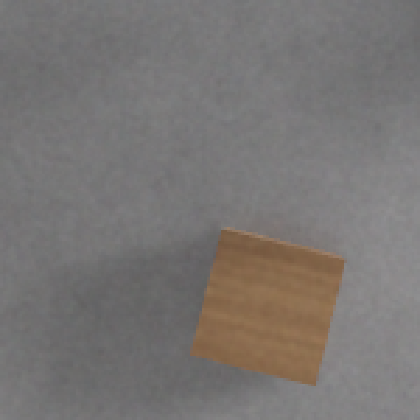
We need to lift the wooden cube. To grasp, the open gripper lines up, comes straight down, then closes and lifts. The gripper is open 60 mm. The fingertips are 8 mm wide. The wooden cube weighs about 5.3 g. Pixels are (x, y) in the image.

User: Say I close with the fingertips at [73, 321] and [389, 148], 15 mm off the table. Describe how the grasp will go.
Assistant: A finger catches its edge, and pushes it aside.
